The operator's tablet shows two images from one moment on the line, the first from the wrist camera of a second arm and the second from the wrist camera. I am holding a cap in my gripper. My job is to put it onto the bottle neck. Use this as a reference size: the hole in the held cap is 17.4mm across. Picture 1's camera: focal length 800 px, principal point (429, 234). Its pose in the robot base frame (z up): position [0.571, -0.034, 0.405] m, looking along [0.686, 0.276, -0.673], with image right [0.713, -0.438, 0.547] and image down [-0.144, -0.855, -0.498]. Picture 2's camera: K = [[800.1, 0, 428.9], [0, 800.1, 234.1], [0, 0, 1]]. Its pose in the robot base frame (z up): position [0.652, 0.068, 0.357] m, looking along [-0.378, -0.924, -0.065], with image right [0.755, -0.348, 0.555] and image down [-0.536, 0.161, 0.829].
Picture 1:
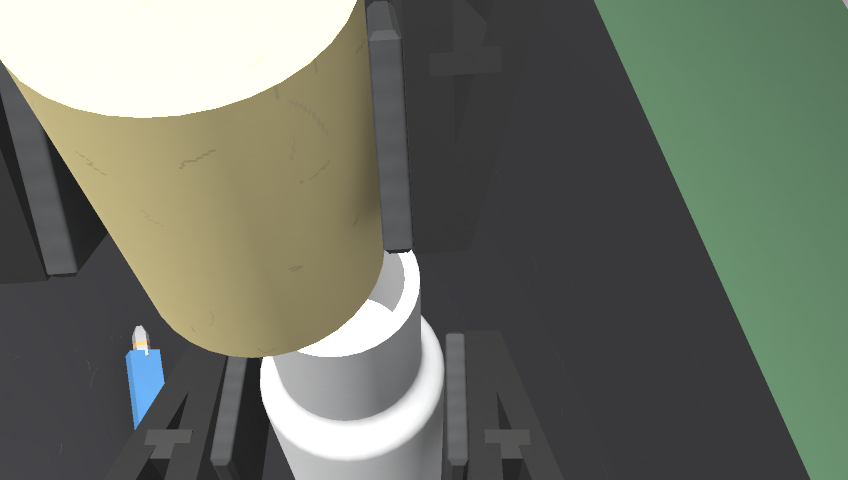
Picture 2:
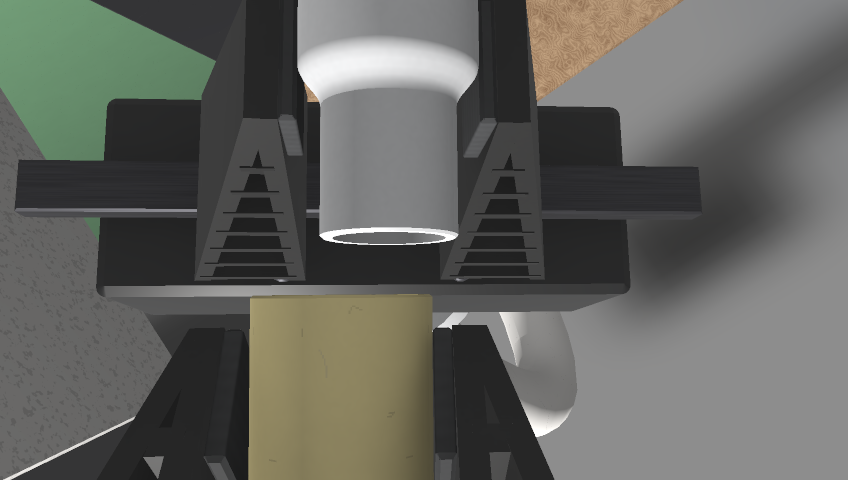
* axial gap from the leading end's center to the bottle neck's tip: 6.3 mm
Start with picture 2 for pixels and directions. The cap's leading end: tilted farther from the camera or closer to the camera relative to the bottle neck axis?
closer
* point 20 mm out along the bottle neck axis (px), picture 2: (390, 420)
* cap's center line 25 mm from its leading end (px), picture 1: (194, 28)
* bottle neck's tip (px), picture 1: (335, 279)
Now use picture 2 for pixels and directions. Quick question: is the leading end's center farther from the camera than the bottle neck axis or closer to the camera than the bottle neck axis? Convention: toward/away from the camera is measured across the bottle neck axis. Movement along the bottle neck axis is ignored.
farther
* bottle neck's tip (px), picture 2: (389, 238)
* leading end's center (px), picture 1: (266, 249)
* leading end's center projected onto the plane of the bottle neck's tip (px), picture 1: (278, 287)
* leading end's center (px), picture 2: (342, 294)
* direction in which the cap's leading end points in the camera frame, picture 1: [0.00, 0.54, 0.84]
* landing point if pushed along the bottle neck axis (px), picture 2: (342, 239)
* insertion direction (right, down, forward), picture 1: [0.00, 0.57, 0.82]
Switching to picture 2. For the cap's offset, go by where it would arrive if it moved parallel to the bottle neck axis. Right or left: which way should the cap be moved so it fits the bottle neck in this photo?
right
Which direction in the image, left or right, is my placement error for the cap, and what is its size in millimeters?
Left, 5.3 mm
